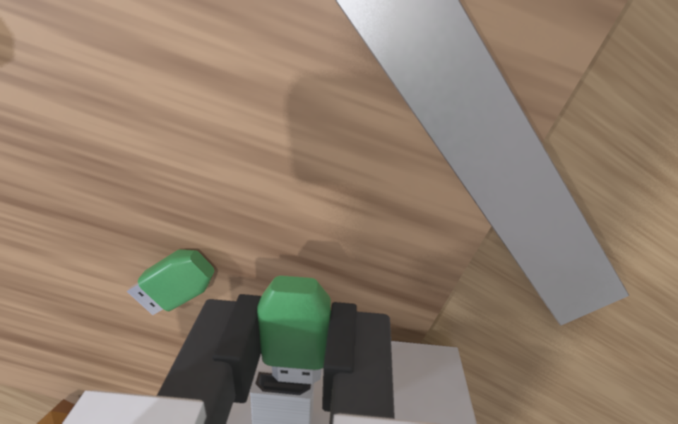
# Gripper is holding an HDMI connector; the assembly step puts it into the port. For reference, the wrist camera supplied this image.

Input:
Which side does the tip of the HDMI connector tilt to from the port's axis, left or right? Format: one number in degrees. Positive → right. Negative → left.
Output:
+2
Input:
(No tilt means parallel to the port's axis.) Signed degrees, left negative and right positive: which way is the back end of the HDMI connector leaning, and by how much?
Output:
-2°
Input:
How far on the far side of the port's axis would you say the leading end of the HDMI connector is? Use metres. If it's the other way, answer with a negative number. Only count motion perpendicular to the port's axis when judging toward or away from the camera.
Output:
0.000
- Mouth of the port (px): [283, 383]
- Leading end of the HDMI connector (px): [296, 376]
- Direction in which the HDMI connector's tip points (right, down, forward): [-0.03, 0.88, 0.47]
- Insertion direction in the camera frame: [-0.06, 0.88, 0.47]
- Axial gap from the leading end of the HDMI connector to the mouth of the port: 0.003 m
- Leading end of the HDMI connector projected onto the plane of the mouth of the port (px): [296, 382]
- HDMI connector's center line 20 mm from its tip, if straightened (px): [297, 325]
